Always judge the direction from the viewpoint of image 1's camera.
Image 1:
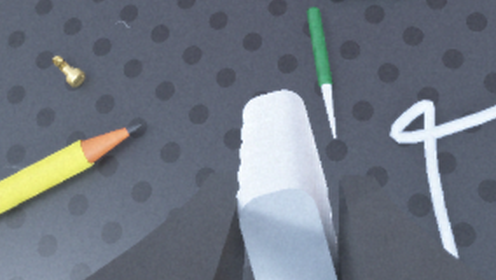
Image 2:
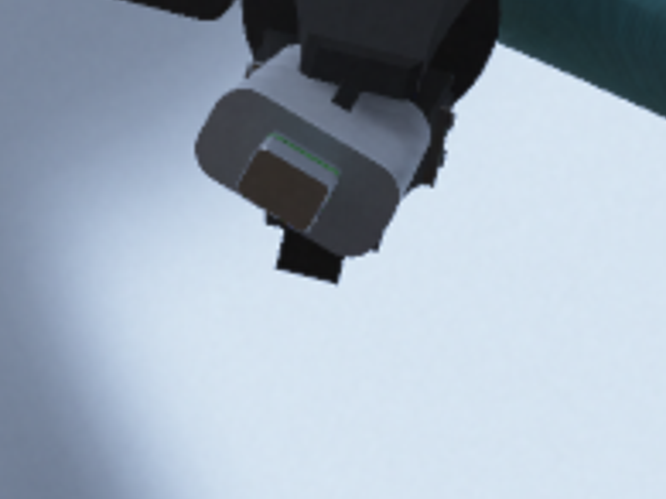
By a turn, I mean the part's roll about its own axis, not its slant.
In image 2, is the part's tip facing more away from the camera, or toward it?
toward

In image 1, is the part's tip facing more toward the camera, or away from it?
away

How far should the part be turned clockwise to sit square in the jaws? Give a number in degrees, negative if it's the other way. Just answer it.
15.9
